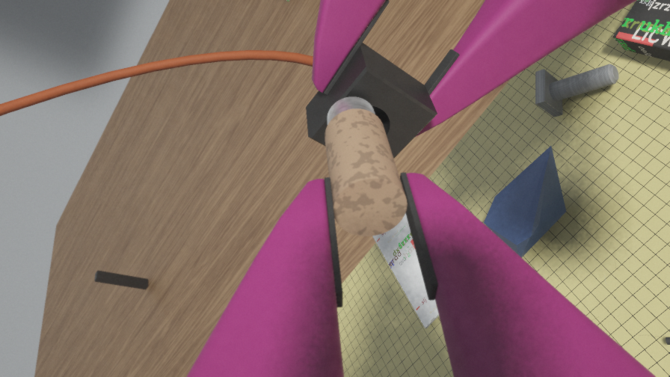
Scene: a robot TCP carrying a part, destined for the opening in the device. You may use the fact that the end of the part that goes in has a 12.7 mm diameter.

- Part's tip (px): (350, 117)
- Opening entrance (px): (365, 127)
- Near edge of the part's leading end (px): (346, 97)
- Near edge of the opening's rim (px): (360, 106)
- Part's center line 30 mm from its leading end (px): (365, 185)
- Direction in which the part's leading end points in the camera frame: [-0.08, -0.60, 0.80]
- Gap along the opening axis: 2.0 mm
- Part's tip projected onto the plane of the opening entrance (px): (350, 113)
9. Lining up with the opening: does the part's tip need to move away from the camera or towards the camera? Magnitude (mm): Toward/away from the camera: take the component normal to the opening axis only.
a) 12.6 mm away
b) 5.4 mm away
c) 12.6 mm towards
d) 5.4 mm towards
b
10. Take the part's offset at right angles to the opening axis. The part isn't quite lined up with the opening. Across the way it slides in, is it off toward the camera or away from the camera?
toward
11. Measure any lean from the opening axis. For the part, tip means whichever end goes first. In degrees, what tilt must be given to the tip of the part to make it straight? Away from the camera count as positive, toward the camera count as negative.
-5°
